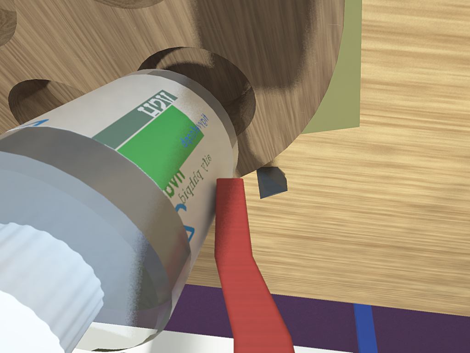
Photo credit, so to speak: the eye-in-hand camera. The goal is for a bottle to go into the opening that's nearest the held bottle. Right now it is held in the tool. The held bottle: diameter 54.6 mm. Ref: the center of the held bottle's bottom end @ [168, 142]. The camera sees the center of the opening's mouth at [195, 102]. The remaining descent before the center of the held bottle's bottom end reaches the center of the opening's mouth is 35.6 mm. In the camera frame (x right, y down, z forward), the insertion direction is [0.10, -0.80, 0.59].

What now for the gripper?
Swing the bottle's back end 14° right and 19° to the far side, pivoting on its leading end. Shift the bottle 6.1 mm right and 9.6 mm to the far side. Then guide it straight in.
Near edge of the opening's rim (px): [210, 51]
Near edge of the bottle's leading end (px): [190, 82]
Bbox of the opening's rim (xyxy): [134, 47, 255, 143]
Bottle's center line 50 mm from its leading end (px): [88, 227]
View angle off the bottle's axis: 35°
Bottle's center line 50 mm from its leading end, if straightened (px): [129, 273]
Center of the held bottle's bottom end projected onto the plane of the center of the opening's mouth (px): [186, 82]
